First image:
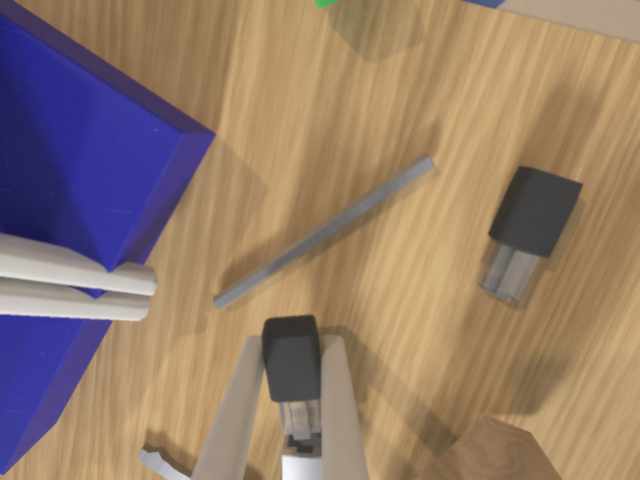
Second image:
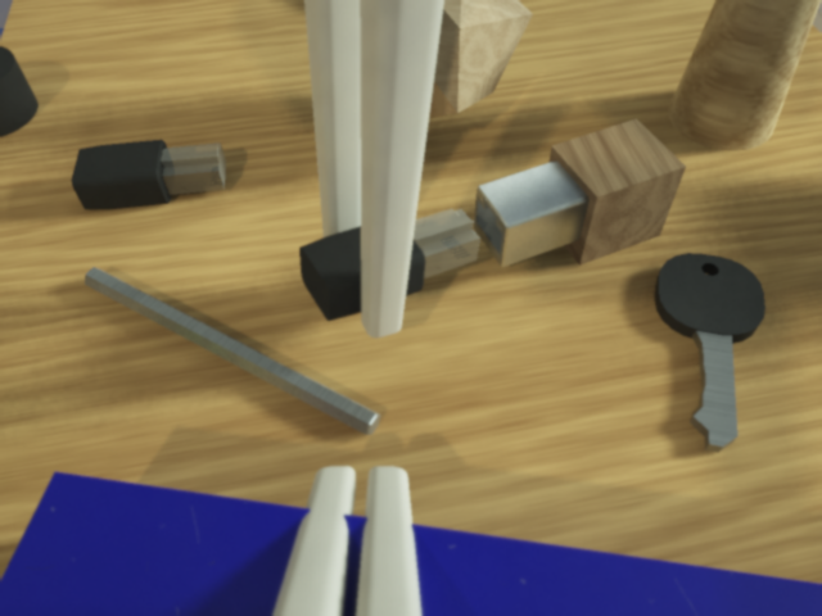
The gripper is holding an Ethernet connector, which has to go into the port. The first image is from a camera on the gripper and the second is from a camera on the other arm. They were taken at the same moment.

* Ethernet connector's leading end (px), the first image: (302, 425)
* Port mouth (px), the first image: (306, 439)
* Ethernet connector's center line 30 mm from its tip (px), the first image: (292, 347)
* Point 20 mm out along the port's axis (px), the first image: (306, 386)
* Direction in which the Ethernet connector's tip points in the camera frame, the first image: [0.09, 0.93, 0.36]
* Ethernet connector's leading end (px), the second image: (465, 233)
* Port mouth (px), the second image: (489, 227)
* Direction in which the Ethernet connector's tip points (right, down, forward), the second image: [0.87, -0.31, 0.38]
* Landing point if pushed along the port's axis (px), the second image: (491, 224)
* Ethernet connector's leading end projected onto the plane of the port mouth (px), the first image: (302, 443)

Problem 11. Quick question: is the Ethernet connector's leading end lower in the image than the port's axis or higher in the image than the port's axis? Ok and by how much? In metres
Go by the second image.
Higher, 0.0004 m

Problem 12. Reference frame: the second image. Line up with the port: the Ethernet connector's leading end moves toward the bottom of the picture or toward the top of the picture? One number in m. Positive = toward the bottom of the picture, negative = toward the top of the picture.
0.0004

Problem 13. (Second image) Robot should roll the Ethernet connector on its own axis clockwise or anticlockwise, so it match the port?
clockwise

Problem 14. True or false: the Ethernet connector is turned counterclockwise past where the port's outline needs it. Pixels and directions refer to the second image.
True

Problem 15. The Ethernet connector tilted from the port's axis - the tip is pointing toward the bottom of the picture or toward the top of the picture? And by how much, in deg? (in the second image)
Down, 0.5°

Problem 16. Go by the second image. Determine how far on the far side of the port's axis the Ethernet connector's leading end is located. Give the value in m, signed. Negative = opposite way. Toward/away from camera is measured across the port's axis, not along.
-0.0019

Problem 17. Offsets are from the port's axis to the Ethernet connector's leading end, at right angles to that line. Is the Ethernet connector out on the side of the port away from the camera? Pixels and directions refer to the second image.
No

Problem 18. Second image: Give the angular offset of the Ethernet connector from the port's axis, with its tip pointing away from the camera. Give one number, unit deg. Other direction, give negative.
8.6

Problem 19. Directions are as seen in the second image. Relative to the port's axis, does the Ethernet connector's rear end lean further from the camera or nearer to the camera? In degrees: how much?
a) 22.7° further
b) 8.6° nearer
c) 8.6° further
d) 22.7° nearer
b

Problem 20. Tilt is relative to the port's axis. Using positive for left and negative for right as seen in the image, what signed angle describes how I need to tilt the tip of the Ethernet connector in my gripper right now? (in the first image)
5.8°

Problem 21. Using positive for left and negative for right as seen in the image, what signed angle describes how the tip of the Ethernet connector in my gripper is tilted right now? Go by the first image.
-5.8°

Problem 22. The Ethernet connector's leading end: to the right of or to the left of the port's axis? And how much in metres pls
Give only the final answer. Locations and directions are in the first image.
Left, 0.0011 m

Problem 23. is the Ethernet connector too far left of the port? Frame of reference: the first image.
yes
